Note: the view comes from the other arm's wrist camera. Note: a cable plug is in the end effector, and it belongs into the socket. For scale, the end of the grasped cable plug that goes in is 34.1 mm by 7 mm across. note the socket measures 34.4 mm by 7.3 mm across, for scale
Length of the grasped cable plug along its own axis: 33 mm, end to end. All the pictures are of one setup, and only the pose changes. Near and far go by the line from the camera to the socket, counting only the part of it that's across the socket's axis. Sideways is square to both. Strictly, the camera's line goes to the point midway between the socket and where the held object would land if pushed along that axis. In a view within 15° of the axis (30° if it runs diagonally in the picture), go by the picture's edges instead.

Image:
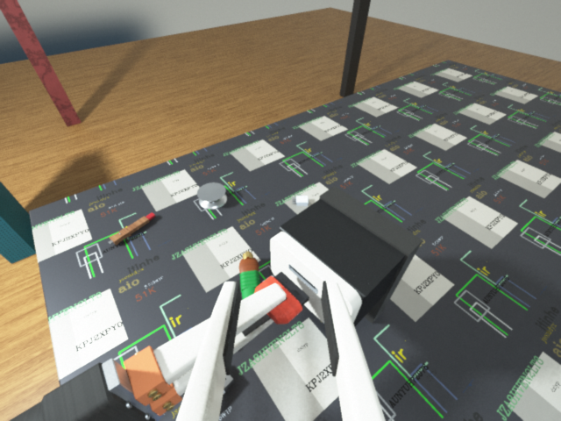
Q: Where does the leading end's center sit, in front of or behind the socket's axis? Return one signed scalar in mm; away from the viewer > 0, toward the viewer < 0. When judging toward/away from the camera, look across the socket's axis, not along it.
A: 0
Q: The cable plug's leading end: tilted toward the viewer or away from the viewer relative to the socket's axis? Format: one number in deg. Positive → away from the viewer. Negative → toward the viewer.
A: 0
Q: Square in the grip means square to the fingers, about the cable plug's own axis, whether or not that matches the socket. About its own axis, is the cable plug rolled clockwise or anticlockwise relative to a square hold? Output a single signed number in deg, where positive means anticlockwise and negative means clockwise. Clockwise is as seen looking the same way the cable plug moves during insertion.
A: 0
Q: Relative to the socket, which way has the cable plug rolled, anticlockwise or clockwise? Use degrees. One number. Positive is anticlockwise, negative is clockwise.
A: 0
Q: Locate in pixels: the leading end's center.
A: [294, 285]
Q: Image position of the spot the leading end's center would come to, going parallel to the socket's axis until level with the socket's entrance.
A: [302, 278]

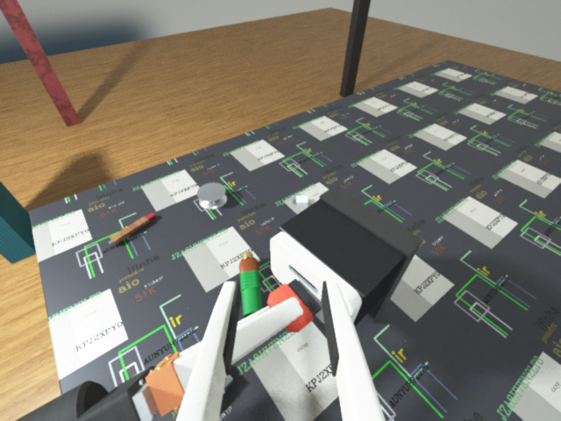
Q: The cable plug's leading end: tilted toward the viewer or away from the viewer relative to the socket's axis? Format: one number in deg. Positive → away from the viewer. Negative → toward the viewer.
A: -7
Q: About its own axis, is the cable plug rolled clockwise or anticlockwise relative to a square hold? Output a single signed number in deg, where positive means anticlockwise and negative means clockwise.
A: 27
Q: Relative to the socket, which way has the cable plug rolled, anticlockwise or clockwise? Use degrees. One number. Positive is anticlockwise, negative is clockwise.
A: -1
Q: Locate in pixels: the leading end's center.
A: [307, 293]
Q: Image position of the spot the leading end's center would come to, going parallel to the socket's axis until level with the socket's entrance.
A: [310, 291]

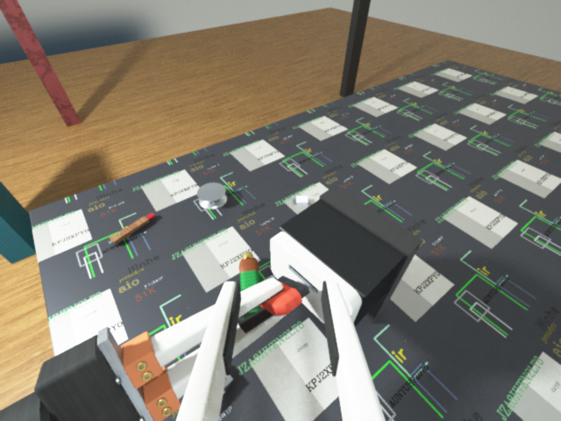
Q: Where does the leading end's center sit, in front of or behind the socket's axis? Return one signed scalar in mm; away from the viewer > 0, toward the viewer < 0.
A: -3
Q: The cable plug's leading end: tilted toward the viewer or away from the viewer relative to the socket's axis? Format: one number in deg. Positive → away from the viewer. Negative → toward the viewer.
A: 4
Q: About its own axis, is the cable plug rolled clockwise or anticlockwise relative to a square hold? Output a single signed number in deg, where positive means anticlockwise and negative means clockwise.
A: 0
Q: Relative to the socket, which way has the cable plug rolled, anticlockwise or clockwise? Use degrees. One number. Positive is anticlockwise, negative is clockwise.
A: 30
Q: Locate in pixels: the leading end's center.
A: [295, 283]
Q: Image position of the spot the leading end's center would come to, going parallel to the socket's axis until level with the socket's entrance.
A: [303, 277]

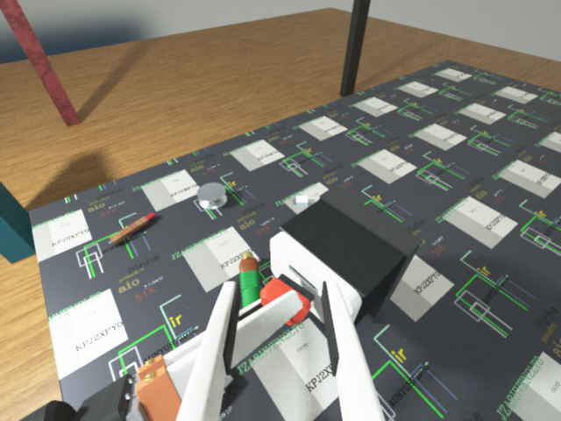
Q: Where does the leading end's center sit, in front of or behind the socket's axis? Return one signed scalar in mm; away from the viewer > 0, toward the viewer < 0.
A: -1
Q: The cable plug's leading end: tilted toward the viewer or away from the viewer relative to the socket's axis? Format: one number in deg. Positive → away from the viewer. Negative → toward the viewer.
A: 19
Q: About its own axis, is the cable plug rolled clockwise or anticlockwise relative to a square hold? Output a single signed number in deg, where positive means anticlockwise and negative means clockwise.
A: 31
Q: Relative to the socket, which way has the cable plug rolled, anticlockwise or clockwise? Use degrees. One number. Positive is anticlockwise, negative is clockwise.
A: -5
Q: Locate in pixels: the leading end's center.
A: [297, 286]
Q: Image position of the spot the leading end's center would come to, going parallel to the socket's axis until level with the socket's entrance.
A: [304, 280]
